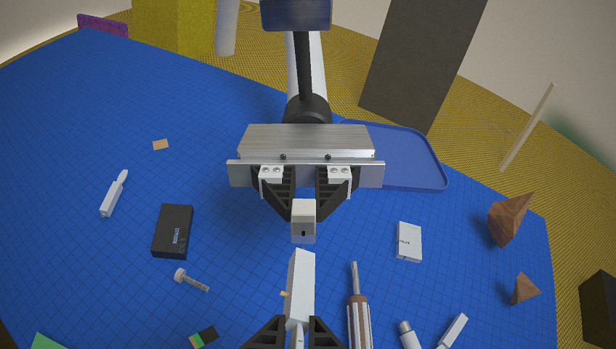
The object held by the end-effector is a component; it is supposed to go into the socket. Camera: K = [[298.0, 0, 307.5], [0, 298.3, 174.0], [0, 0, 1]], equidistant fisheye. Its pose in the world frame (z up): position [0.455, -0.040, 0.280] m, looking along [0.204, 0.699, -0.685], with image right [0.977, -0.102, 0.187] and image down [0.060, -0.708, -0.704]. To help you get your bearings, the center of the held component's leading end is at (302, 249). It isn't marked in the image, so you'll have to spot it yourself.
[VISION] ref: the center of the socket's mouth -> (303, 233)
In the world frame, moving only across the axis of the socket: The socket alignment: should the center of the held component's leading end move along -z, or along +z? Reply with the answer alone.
+z

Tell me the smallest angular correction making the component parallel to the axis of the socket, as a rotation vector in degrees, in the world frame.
[4, 0, 2]

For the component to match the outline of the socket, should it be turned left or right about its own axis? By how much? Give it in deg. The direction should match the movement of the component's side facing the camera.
Can't tell exactly from this view: probably between 39.0 degrees left and 8.0 degrees right. A closer look or another angle would help.

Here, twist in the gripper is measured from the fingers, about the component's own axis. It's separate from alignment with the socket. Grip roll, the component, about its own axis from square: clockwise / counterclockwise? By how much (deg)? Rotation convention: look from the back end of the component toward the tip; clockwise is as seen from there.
Hard to tell from this view: somewhere between 63.0 degrees clockwise and 16.0 degrees clockwise. A closer look or another angle would help.

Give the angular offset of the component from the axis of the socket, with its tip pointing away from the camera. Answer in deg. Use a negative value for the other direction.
4.2

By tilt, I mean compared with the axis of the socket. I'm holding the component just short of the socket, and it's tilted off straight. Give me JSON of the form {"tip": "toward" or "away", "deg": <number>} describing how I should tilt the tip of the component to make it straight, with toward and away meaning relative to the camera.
{"tip": "toward", "deg": 4.2}

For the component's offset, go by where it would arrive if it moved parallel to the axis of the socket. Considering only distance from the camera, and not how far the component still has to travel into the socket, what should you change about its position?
Move it closer to the camera

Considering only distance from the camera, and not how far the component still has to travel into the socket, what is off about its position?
It is too far from the camera

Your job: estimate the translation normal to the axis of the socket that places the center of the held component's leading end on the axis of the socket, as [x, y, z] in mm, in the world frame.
[-0.1, 0.4, 1.7]

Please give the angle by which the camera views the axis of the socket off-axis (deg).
43.5 degrees

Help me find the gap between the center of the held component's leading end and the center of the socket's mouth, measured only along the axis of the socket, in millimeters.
11.7 mm

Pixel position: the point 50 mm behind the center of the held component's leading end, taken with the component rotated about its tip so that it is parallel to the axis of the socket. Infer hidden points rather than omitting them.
(299, 327)

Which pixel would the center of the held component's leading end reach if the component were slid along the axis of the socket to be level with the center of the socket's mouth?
(303, 235)
